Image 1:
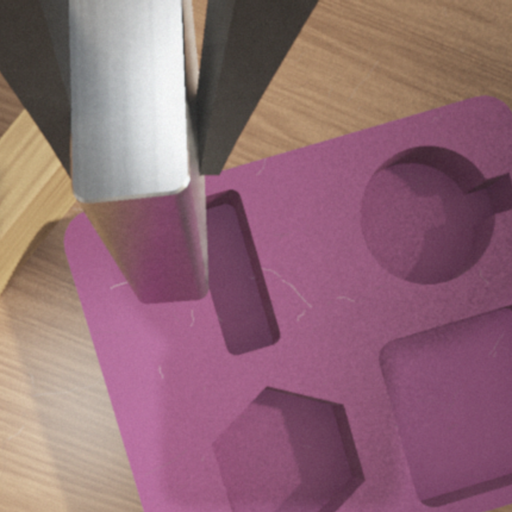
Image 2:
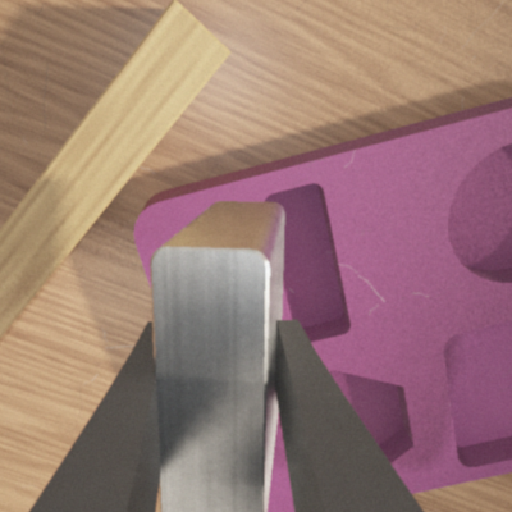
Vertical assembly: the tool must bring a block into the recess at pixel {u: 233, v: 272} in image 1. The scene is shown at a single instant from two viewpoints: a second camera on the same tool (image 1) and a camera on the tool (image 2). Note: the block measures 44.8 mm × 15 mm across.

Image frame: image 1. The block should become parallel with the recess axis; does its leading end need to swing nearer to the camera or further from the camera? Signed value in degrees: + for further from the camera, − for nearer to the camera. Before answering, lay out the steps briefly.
Leading end at [169, 197]
30 mm back along its center line: [142, 95]
If it were straight, that would be at [174, 111]
The difference has a component of 7.3 px further from the camera
At about 6.74 px/mm, that's 7.3 / 6.74 = 1.1 mm
Its tail end leans asin(1.1 / 30) = 2° that way, so its leading end points nearer to the camera
Answer: 2
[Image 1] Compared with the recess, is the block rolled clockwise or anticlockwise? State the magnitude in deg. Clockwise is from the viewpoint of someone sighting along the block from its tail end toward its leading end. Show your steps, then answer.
Across its leading end, its midline runs from [133, 201] to [205, 193]
Matched to the recess, that would run from [135, 209] to [203, 184]
So it's rolled about 14° clockwise
Answer: Clockwise, 14°
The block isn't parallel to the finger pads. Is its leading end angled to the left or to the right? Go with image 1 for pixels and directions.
Right
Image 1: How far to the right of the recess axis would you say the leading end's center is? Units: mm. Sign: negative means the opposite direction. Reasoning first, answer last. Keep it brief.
Leading end at [169, 197], recess at [233, 272]
Gap along the axis ≈ 39.2 mm
Pushed straight in, it lands at [165, 255]
Its miss has a component of 70.5 px to the left
Scale that way ≈ 3.49 px/mm
Offset = 70.5 / 3.49 = 20.2 mm
Answer: -20.2
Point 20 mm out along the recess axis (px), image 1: [246, 250]
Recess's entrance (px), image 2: [309, 267]
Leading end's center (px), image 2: [245, 309]
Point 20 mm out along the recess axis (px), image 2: [321, 295]
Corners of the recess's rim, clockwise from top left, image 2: [261, 196], [321, 180], [352, 332], [298, 345]
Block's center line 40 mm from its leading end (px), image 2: [213, 403]
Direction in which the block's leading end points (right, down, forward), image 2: [0.14, -0.28, 0.95]
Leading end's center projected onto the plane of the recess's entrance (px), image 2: [239, 250]
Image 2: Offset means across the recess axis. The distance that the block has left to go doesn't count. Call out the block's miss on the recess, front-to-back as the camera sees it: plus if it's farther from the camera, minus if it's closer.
-10.7 mm
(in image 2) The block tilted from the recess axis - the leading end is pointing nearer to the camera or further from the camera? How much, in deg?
Further, 8°
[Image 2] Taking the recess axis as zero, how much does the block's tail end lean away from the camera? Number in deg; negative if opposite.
-8
